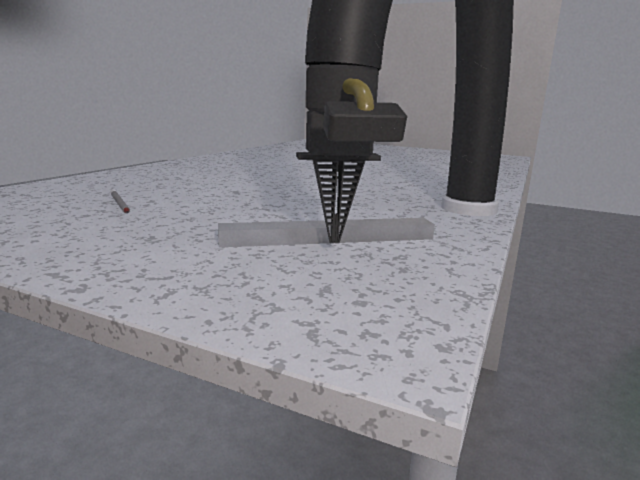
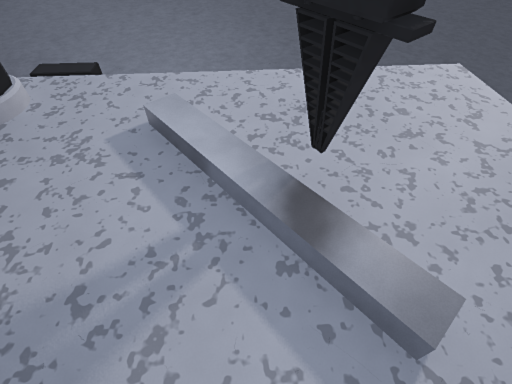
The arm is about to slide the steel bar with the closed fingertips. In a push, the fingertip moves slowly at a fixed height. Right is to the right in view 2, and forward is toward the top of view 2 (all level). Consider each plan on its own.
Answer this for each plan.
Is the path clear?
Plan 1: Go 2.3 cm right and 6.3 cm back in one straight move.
Yes.
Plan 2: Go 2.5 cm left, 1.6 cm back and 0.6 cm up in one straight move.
Yes.
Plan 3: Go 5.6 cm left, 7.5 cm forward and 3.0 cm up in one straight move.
Yes.
